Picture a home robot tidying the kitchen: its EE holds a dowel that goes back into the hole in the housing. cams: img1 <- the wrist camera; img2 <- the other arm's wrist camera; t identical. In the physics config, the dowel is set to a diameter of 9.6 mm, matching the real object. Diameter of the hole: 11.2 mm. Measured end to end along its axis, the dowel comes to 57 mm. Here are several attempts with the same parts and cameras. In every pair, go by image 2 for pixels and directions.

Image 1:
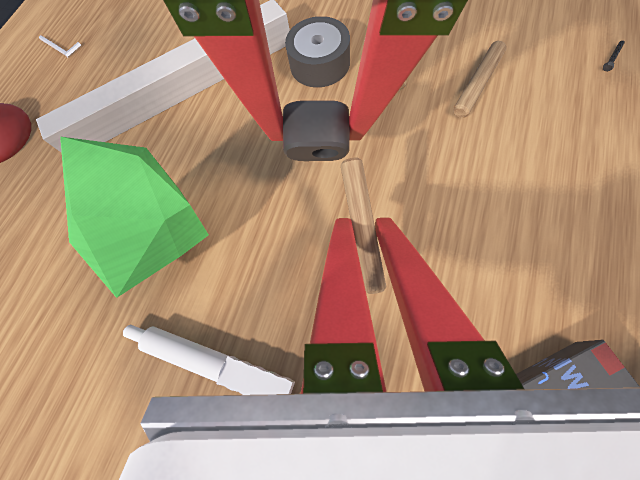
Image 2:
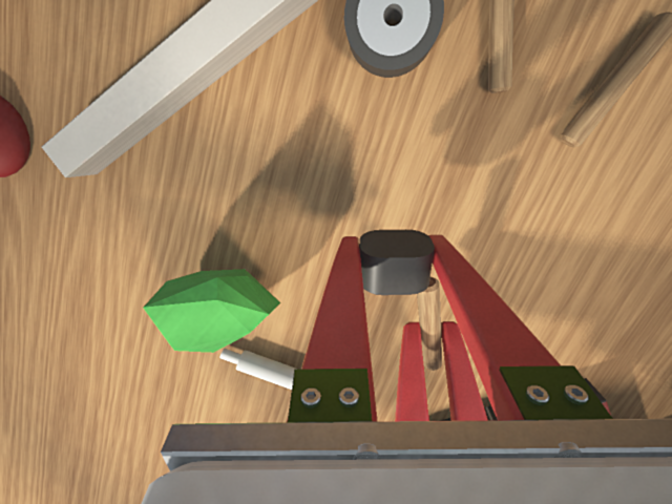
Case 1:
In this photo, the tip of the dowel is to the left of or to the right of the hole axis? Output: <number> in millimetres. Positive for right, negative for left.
10
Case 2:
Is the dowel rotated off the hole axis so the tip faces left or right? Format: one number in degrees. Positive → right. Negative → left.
-8.6
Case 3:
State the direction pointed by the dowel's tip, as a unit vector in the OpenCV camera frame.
[-0.20, -0.78, -0.59]

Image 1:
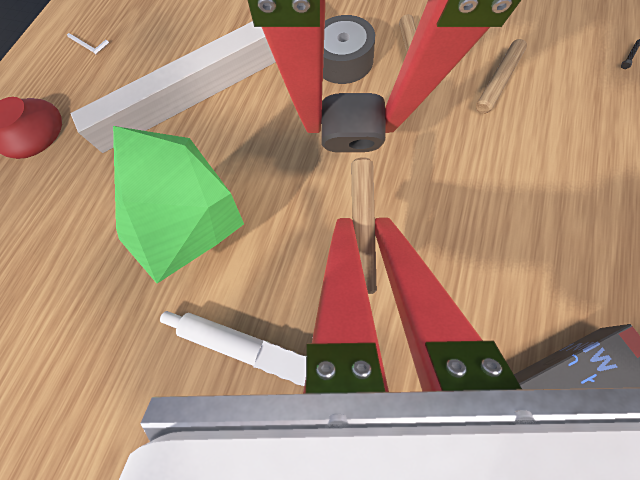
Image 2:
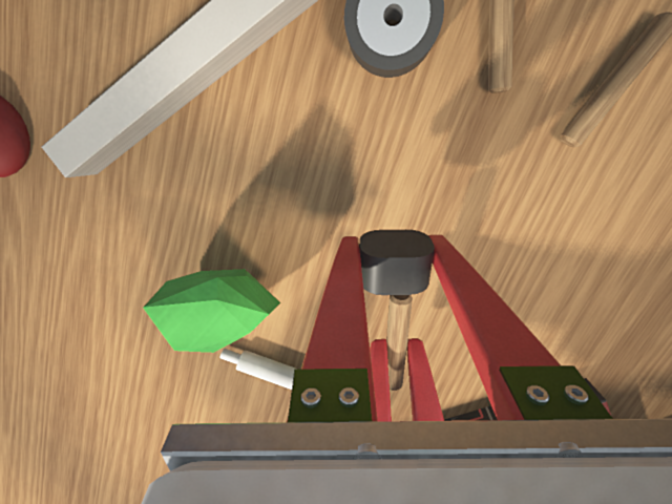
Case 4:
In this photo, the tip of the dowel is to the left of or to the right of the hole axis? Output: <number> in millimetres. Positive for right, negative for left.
0
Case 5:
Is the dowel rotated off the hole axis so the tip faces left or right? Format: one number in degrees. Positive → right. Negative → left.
-0.3
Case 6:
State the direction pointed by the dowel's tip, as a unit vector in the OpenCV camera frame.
[-0.03, -0.85, -0.53]

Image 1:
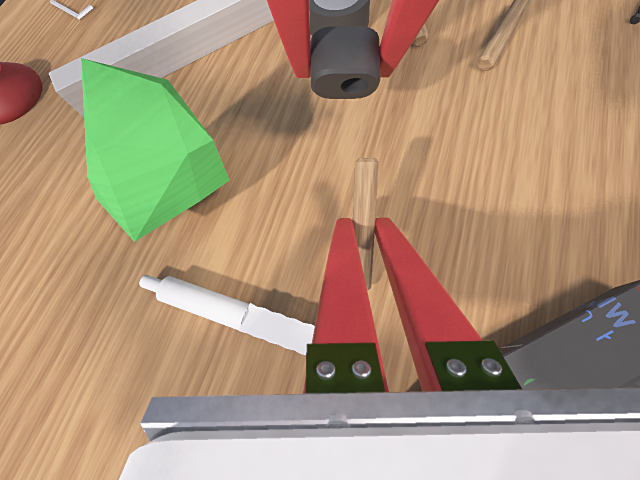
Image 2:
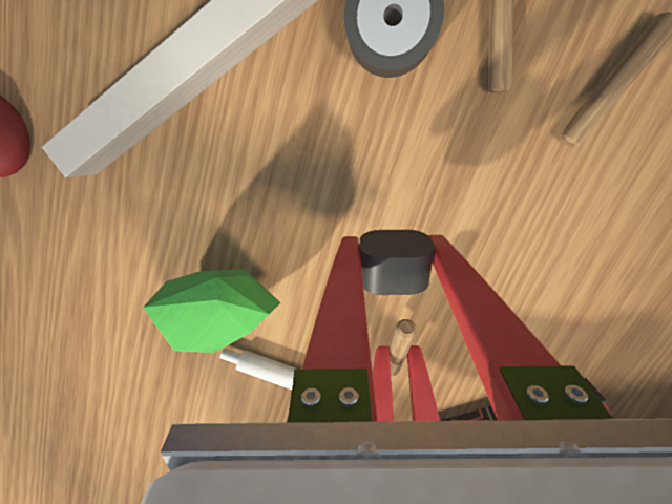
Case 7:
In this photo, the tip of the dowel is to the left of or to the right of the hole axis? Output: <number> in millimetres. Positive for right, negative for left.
4
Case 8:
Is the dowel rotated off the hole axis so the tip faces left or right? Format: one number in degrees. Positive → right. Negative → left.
5.9
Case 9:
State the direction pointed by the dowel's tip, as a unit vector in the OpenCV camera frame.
[0.00, -0.60, -0.80]
